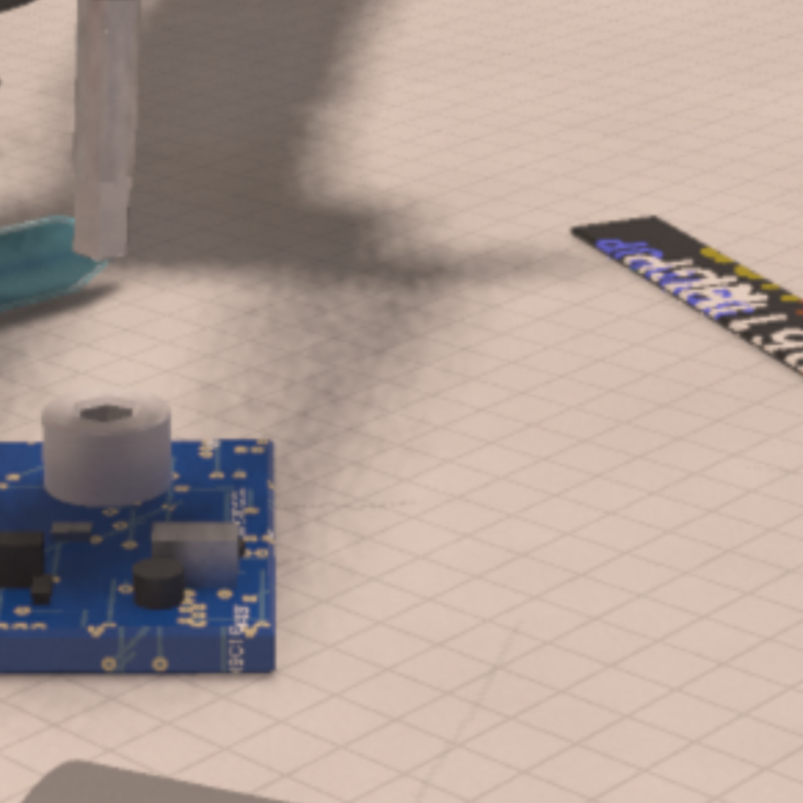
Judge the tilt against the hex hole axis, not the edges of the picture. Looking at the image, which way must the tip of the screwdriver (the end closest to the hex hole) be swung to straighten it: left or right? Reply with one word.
right
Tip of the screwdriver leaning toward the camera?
No
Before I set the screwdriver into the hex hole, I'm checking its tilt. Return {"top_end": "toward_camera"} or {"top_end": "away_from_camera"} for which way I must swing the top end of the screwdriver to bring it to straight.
{"top_end": "away_from_camera"}
